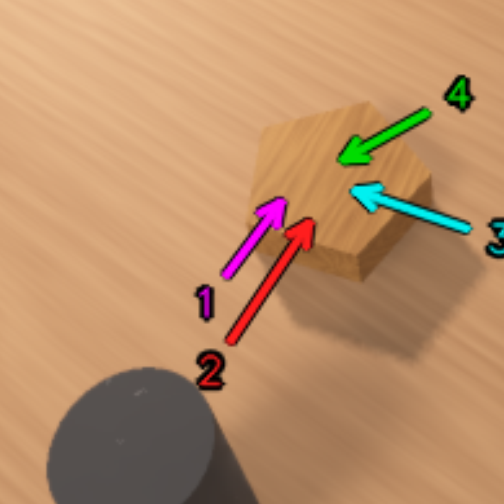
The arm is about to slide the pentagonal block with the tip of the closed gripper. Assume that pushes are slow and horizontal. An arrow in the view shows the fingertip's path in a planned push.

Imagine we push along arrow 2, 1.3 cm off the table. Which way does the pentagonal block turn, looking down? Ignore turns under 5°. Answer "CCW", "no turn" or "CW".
no turn
